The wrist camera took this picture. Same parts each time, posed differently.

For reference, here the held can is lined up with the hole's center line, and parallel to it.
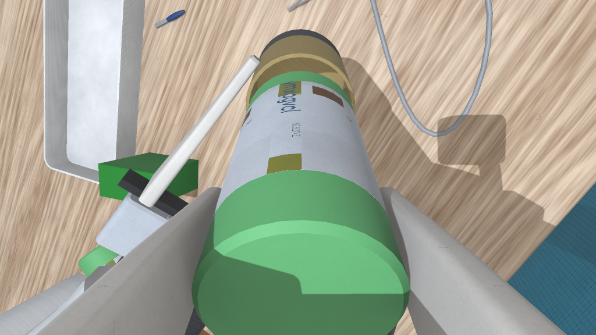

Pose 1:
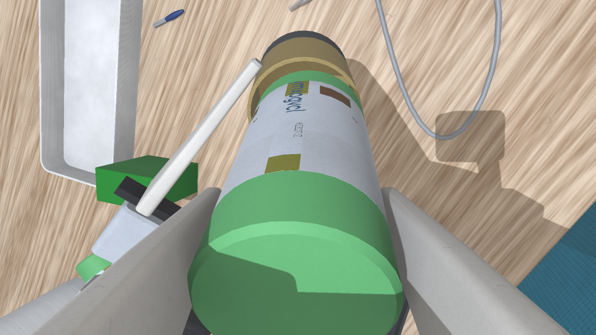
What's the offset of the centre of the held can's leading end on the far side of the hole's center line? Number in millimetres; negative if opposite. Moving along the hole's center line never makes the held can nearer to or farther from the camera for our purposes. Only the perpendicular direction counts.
0.6
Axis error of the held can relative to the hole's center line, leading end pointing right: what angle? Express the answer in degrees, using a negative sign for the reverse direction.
3

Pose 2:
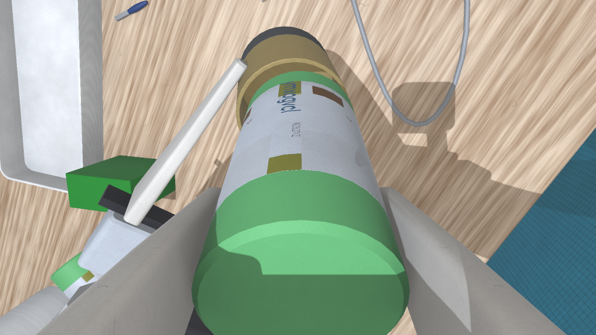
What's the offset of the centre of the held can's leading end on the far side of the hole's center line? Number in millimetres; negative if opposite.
0.6
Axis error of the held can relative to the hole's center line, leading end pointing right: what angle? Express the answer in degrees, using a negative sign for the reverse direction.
6

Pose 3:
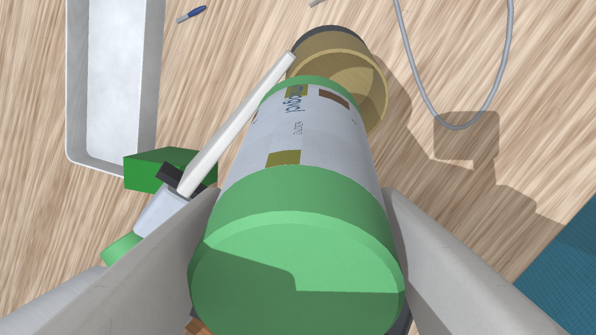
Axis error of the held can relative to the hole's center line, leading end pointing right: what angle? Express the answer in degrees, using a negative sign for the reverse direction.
3

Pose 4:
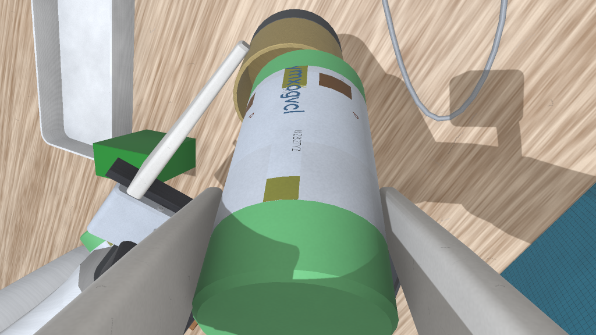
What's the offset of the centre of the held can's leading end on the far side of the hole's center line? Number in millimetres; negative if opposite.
-6.3
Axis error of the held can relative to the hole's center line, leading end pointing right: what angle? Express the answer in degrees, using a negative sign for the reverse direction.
1

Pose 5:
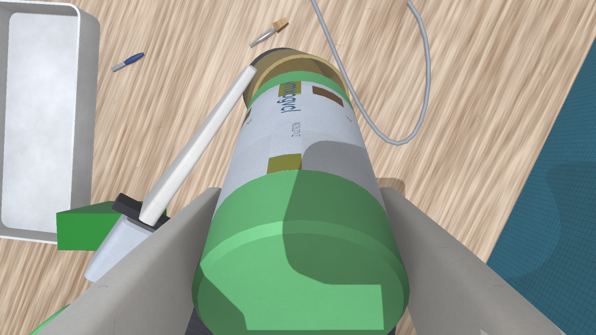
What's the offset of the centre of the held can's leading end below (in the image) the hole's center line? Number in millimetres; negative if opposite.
0.8
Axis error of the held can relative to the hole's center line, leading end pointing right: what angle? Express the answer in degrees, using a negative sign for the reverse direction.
13

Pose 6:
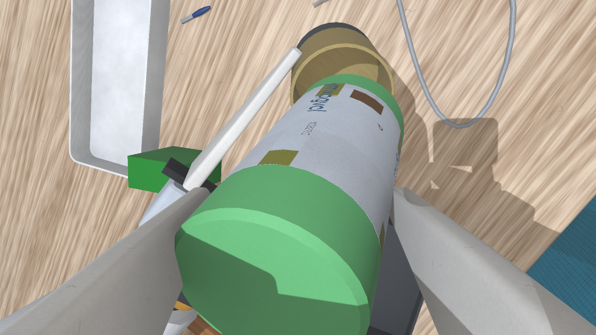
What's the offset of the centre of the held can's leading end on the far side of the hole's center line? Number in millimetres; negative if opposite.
3.0
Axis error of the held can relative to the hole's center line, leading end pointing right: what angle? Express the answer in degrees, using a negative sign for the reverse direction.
17
